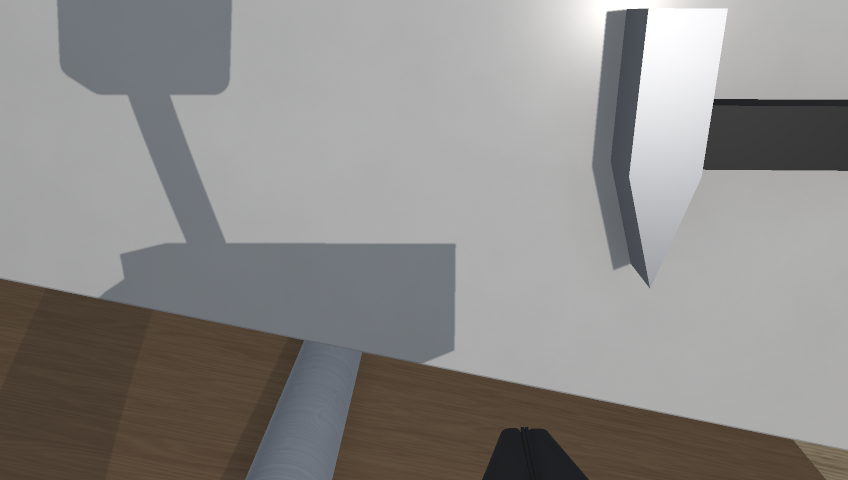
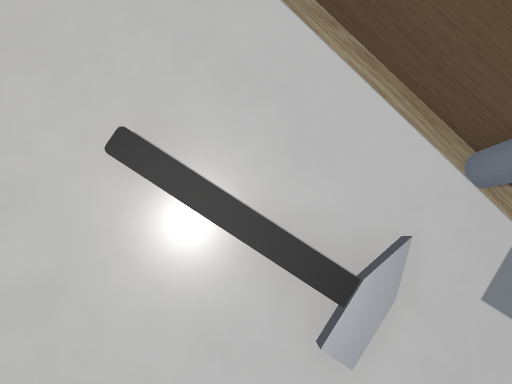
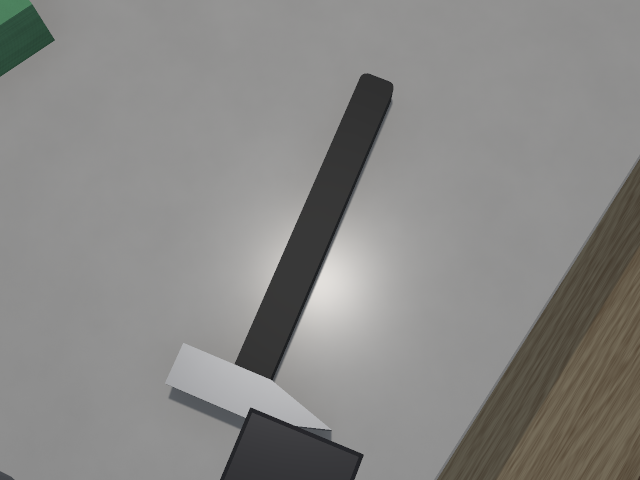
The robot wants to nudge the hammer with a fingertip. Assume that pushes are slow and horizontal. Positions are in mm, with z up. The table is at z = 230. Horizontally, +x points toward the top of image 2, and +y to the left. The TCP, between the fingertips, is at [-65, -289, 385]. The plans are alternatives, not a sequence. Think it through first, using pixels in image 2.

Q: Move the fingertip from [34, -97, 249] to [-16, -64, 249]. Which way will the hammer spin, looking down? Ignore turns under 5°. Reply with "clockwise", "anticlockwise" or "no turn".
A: Center of mass: [347, 295]
Path: [254, 179] to [218, 235]
Looking along the push, its line passes 124 mm right of the center of mass.
Pushing on the right turns it counterclockwise.
Answer: anticlockwise

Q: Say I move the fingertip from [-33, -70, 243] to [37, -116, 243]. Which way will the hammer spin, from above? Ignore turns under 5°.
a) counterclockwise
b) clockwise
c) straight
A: Center of mass: [347, 295]
Path: [225, 254] to [275, 177]
Looking along the push, its line passes 109 mm left of the center of mass.
Pushing on the left turns it clockwise.
Answer: b
